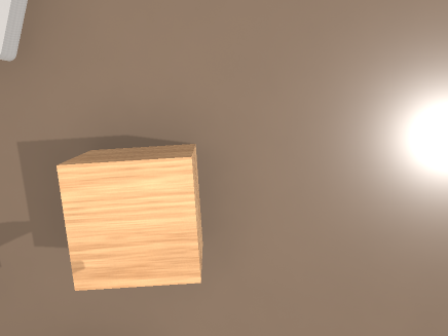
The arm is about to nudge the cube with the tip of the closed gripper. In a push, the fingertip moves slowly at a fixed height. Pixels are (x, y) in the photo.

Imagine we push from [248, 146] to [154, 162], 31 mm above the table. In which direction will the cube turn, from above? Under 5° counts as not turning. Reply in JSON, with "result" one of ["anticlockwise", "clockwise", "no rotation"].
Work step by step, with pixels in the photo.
In the photo, it goes mostly left.
The center of mass is at [140, 210].
The push's line passes above the center of mass.
Pushing left, above the center of mass, turns it counterclockwise.
Answer: {"result": "anticlockwise"}
